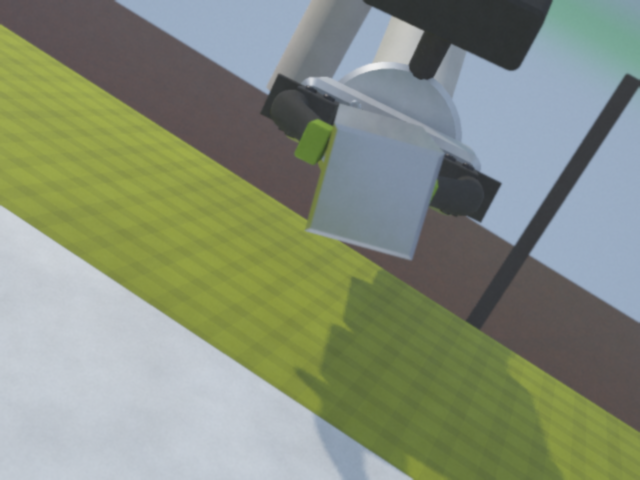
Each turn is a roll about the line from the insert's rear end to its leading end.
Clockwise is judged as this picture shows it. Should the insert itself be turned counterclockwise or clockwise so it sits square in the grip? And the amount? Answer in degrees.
clockwise, 10.2 deg

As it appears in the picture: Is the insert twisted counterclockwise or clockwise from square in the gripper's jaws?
counterclockwise
